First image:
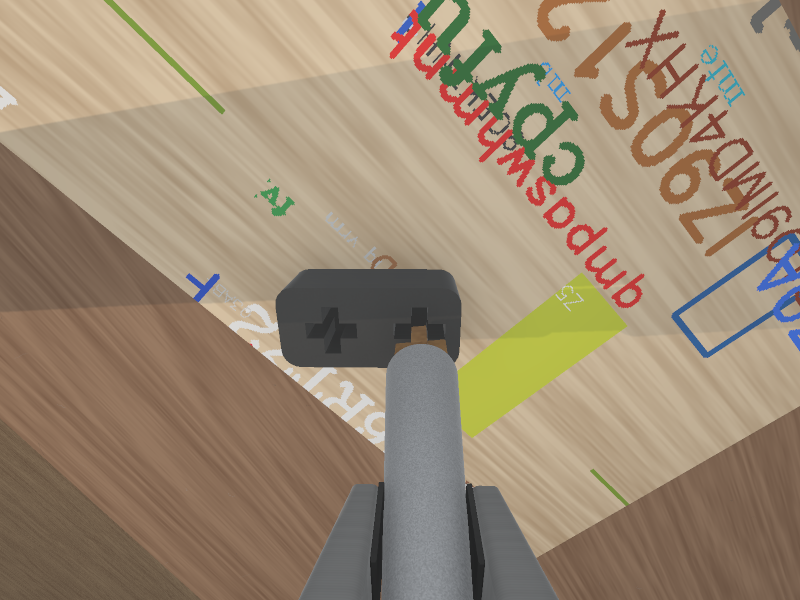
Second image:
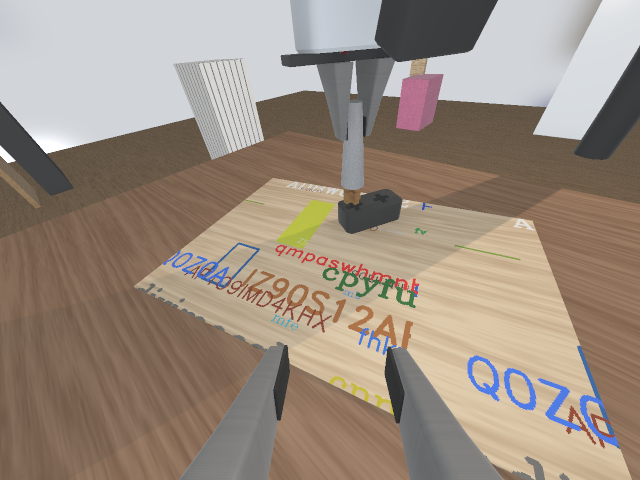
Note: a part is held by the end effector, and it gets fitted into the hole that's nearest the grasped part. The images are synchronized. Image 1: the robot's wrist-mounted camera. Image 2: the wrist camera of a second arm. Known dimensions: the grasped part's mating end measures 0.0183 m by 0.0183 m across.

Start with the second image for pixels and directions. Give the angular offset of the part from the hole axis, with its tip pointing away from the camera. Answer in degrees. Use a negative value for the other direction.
0

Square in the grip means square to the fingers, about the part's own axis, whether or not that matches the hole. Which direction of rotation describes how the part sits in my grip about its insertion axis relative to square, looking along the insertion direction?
Counterclockwise

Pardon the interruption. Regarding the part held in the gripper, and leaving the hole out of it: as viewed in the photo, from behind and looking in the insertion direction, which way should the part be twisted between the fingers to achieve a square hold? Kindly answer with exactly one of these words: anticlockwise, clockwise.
clockwise

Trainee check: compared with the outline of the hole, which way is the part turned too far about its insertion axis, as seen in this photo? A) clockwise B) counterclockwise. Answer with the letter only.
B

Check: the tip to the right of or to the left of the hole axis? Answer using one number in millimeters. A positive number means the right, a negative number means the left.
-2.8

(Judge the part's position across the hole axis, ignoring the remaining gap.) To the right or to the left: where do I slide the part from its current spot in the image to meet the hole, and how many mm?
To the right, 2.8 mm

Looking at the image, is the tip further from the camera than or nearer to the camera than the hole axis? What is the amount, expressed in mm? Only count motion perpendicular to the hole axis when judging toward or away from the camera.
3.9 mm further

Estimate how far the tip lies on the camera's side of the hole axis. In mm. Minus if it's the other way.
-3.9

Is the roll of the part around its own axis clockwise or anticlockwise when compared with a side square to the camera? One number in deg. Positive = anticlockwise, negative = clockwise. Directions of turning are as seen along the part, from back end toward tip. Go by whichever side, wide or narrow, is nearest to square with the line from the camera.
+34
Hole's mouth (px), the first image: x=419, y=331
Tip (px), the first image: x=421, y=347
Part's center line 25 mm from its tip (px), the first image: x=422, y=386
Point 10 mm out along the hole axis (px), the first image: x=419, y=344
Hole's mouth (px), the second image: x=354, y=205
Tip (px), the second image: x=352, y=200
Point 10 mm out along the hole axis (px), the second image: x=354, y=197
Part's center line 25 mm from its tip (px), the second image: x=352, y=179
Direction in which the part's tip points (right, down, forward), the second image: [0.06, 0.75, 0.65]
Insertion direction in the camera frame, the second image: [0.06, 0.75, 0.65]
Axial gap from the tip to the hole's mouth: 3.7 mm
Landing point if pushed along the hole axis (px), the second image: x=351, y=203
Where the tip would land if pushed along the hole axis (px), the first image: x=421, y=342
